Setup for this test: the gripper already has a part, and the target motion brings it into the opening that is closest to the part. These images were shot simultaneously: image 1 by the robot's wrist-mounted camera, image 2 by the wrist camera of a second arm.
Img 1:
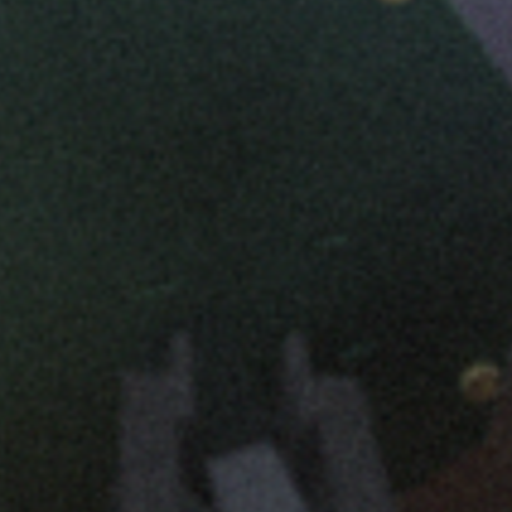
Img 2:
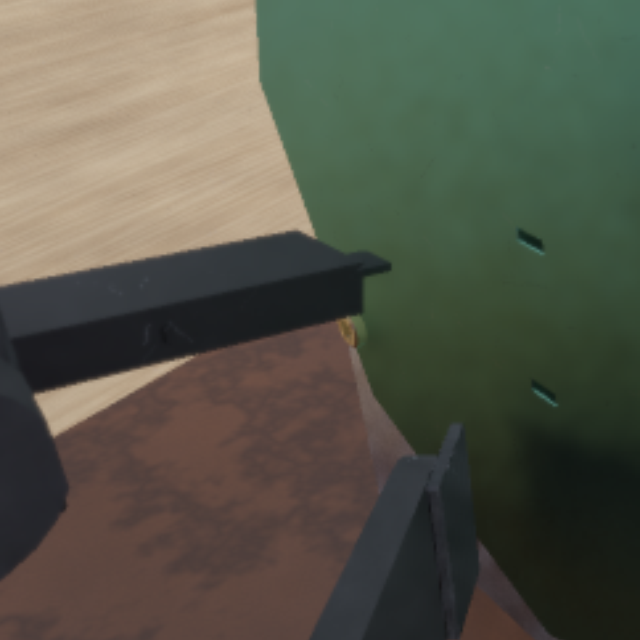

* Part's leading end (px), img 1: (175, 323)
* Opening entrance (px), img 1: (160, 284)
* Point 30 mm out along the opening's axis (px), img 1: (173, 409)
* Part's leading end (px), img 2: (378, 260)
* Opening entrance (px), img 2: (529, 240)
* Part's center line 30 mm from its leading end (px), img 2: (35, 335)
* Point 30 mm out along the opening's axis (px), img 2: (256, 334)
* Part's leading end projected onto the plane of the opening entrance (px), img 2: (538, 208)
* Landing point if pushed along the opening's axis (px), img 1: (167, 254)

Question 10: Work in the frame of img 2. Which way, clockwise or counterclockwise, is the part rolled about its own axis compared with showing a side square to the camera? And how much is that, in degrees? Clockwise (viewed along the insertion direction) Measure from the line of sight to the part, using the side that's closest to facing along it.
Hard to tell from this view: somewhere between 41° clockwise and 13° clockwise. I'd look again from closer, or from another side.

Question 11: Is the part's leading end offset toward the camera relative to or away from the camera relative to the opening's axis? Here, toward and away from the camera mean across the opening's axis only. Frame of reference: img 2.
Toward

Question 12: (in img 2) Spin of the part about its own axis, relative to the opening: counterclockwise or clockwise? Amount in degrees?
Hard to tell from this view: probably between 10° clockwise and 18° counterclockwise. A closer look or another angle would help.

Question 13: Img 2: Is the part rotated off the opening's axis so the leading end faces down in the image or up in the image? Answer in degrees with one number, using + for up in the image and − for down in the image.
-5

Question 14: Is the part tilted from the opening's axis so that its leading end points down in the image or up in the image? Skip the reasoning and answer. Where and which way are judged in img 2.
Down

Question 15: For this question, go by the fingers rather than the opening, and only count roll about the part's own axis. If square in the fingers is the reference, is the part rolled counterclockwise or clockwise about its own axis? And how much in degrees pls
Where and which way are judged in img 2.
Can't tell exactly from this view: probably between 5° counterclockwise and 33° counterclockwise. I'd look again from closer, or from another side.

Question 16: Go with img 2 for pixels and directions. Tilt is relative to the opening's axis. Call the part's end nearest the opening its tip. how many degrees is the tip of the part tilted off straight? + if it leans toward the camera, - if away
-12°

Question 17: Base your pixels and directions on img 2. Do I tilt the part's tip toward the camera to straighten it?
Yes.

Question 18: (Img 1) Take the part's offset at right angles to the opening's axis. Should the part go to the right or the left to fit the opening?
It should go to the left.

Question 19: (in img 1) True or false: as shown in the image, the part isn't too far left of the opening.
True
